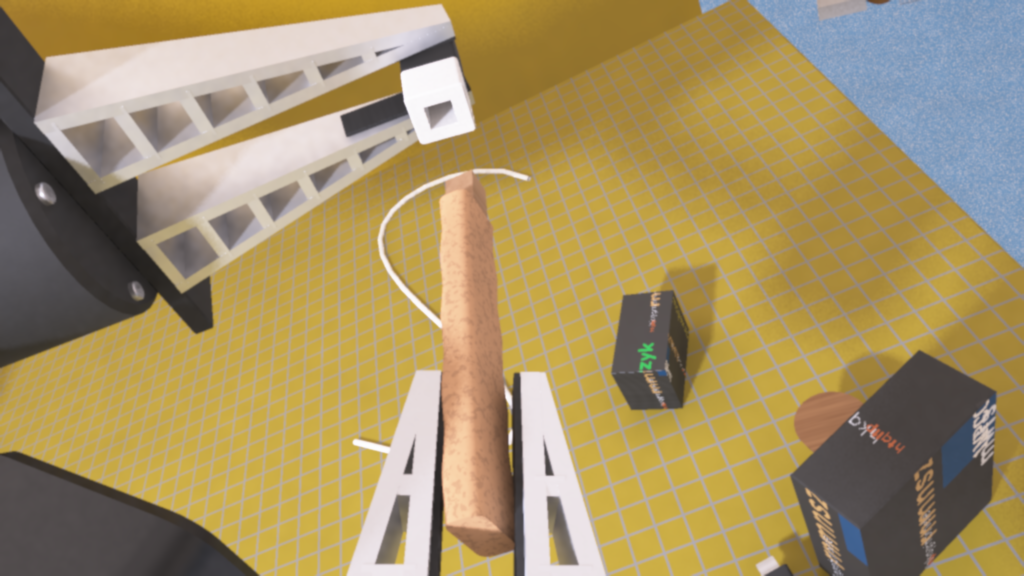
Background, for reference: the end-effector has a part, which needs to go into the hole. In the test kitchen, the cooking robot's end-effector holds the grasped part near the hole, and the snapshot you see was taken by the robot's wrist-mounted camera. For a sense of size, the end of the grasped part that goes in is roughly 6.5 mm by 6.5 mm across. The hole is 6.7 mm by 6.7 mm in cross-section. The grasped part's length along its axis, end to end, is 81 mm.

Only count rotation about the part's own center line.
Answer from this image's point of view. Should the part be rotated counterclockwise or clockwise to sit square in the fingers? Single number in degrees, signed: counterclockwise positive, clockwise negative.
-27.7

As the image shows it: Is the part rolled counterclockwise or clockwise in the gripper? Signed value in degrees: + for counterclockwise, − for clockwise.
27.7
